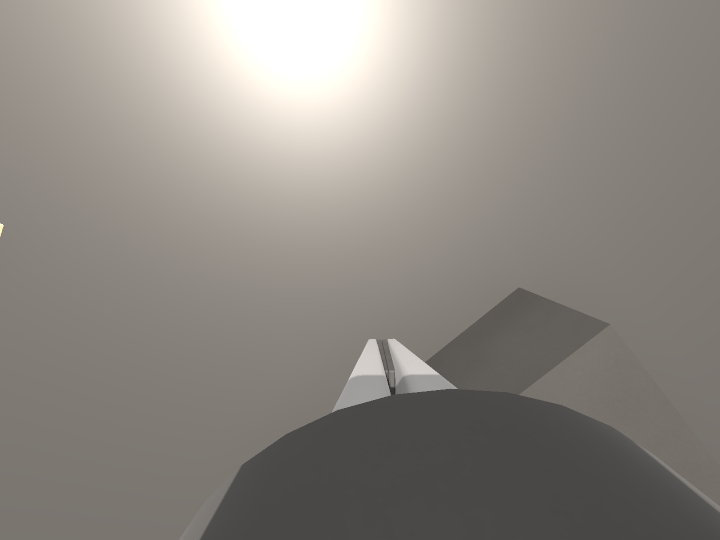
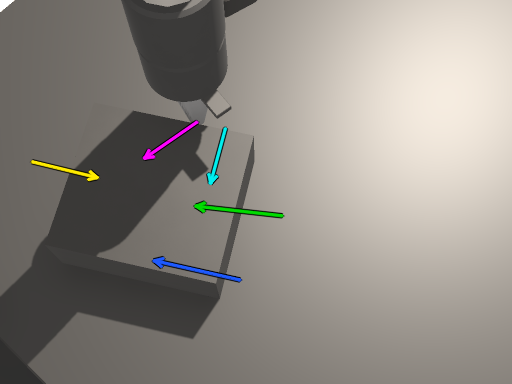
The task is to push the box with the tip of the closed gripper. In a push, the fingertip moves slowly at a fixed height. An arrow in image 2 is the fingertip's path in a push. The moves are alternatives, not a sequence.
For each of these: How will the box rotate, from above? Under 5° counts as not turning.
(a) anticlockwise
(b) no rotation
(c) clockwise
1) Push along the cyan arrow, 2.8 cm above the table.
c
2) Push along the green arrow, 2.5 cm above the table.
b
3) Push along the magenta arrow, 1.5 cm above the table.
a
